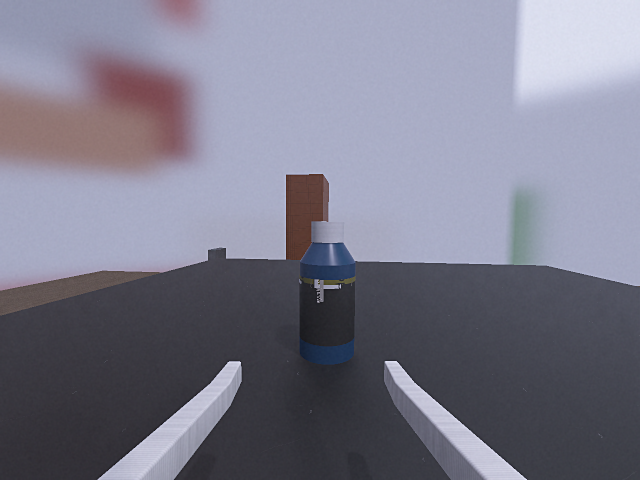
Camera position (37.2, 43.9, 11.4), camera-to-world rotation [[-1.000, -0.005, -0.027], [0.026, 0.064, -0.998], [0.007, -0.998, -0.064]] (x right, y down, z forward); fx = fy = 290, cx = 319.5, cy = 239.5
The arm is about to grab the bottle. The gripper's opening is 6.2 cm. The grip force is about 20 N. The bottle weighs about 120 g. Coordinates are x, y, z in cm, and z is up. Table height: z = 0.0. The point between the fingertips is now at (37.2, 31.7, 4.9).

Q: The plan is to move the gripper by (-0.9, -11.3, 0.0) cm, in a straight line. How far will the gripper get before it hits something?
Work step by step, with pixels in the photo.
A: Path of the gripper's tip: (313, 371) to (323, 300)
Height above the table: 4.9 cm to 4.9 cm
Nothing is in the way.
Answer: All the way

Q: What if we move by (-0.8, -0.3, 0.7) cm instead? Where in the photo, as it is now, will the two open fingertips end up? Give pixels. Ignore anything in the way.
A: (260, 353) and (400, 353)

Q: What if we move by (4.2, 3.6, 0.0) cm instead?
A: (73, 435) and (278, 433)

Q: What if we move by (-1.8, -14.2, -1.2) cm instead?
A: (299, 305) and (365, 305)

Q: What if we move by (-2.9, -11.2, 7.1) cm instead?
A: (310, 213) and (387, 214)
